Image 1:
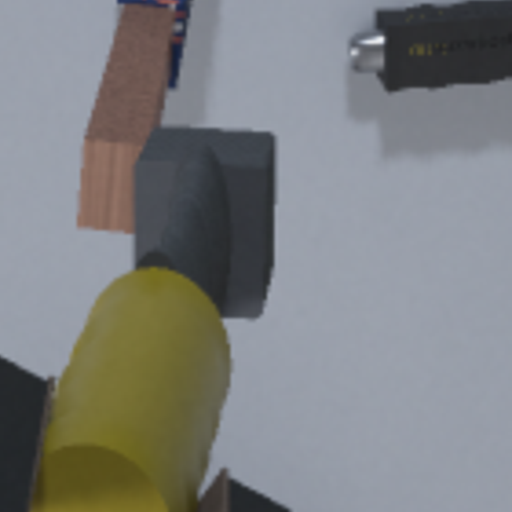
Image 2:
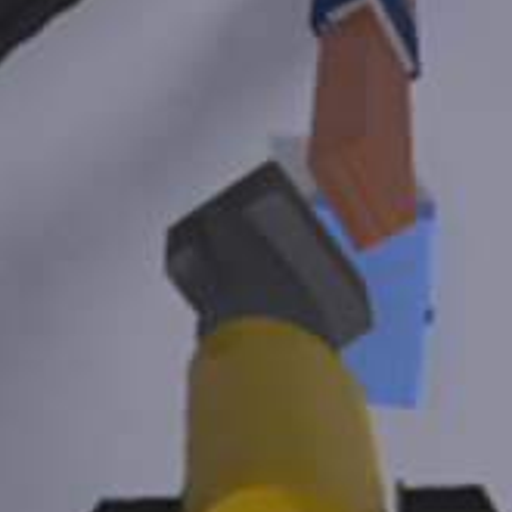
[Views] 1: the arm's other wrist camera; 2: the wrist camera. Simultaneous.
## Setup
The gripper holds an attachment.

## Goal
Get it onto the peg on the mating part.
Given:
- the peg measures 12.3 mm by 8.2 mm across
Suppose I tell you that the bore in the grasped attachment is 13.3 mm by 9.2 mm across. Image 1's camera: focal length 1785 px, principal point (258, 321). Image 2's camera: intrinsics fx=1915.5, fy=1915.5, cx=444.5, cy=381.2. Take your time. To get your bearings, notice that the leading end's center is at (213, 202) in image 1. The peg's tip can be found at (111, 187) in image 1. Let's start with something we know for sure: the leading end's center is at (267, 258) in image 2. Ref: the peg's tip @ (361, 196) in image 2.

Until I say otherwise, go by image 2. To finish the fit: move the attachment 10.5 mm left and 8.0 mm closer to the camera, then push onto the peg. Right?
No. That move goes the wrong way. Swing the attachment's tail end 4° left and 3° farther from the camera, pivoting on its leading end. Roll it 5° clockwise, as seen from its tail end. Move the attachment 10.5 mm right and 8.0 mm closer to the camera. Then guide it straight on.

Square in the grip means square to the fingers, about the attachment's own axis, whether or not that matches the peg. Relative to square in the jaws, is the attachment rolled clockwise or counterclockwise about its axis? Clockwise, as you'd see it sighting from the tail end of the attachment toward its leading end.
Counterclockwise
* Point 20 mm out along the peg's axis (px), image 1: (96, 250)
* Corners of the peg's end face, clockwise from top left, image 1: (83, 139), (147, 146), (139, 234), (76, 227)
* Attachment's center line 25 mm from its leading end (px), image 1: (184, 282)
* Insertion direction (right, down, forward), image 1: [0.02, -0.44, 0.90]
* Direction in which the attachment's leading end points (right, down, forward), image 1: [0.11, -0.43, 0.90]
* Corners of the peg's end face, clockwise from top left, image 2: (305, 168), (367, 136), (416, 223), (356, 253)
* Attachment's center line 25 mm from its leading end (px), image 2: (273, 336)
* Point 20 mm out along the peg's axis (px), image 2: (359, 259)
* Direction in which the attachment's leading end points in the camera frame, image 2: [-0.11, -0.39, 0.91]
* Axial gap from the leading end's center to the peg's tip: 2.8 mm
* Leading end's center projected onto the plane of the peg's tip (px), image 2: (268, 250)
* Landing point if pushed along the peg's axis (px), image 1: (213, 193)
